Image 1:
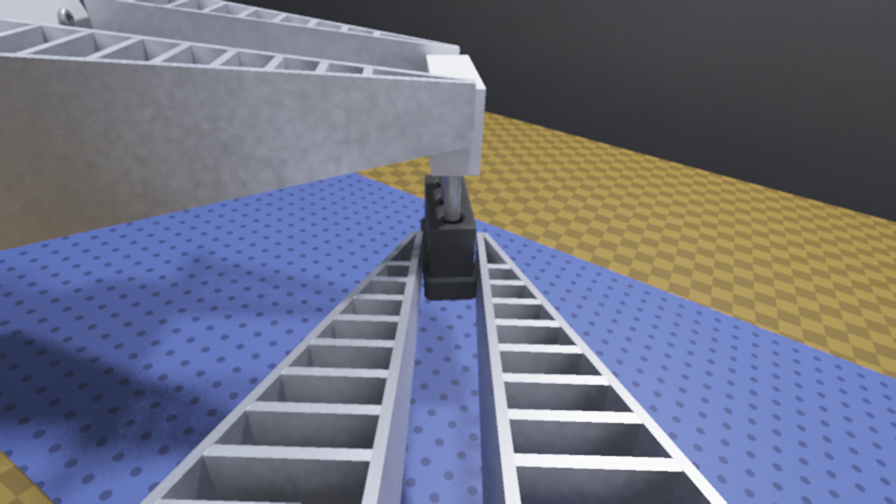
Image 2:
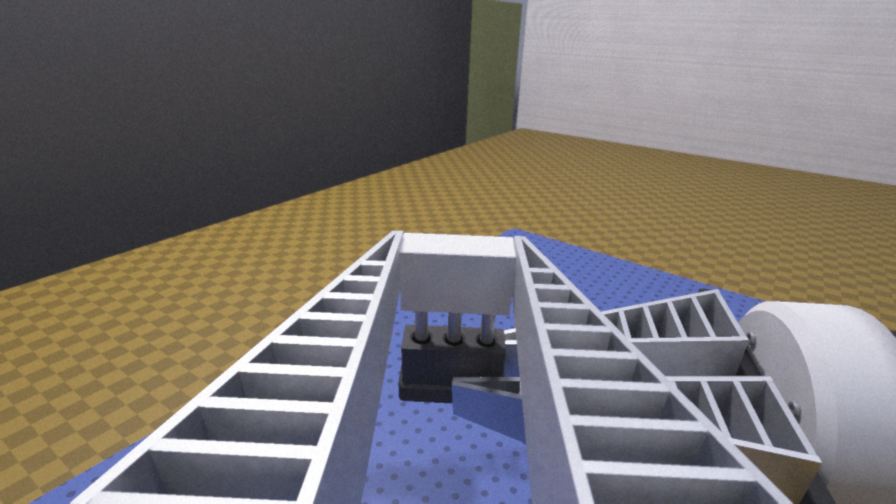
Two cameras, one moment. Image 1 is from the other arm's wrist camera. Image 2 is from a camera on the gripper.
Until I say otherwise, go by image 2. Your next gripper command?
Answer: It's lined up and straight, so guide it straight in.
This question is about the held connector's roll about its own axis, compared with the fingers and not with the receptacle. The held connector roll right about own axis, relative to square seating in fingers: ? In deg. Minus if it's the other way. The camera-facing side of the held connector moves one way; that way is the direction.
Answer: 0
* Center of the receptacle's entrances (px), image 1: [448, 198]
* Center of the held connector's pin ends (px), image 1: [448, 198]
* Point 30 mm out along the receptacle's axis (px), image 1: [451, 105]
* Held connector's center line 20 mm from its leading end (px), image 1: [450, 138]
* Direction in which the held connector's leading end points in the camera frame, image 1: [-0.03, 0.83, 0.55]
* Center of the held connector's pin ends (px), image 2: [454, 337]
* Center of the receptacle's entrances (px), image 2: [454, 338]
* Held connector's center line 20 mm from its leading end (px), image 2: [455, 293]
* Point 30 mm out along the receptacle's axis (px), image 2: [456, 269]
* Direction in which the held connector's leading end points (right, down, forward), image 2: [-0.03, 0.86, 0.51]
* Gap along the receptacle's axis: 0 mm
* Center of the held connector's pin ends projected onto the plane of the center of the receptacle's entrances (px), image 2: [454, 338]
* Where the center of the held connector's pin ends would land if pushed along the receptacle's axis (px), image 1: [448, 198]
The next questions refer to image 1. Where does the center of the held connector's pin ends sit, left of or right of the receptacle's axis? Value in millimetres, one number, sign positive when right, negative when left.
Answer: 0
